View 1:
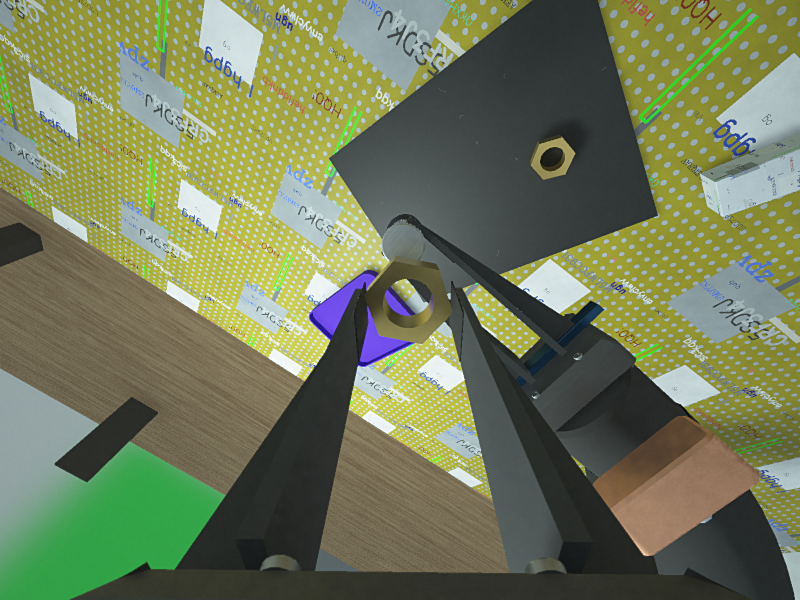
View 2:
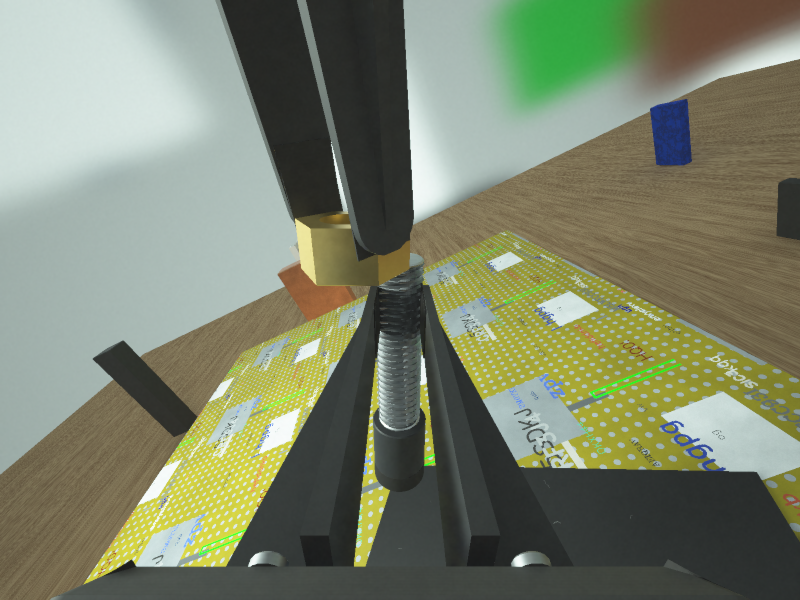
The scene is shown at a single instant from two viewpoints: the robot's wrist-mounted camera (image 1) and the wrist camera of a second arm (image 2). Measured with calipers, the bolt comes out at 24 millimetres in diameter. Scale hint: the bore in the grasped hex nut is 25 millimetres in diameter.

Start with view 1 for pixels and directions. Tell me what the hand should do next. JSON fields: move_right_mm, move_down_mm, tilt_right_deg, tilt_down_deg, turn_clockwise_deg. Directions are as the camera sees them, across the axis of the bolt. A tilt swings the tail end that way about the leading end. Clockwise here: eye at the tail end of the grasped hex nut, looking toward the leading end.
{"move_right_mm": -3.0, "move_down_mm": -26.0, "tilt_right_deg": 0, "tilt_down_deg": 0, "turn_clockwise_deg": 0}
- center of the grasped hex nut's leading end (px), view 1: x=408, y=293
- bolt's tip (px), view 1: x=403, y=245
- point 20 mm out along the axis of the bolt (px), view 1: x=402, y=250
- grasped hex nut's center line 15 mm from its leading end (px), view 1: x=408, y=301
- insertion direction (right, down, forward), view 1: [0.03, -0.26, 0.96]
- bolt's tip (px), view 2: x=399, y=258
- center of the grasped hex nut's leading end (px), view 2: x=355, y=269
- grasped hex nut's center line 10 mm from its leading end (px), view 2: x=353, y=245
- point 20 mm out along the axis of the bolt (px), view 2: x=399, y=214
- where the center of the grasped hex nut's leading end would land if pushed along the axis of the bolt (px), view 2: x=355, y=271
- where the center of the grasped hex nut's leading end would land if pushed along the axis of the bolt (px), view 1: x=408, y=293
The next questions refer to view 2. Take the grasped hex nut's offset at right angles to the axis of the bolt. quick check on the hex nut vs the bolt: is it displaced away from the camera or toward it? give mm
toward the camera, 17.8 mm
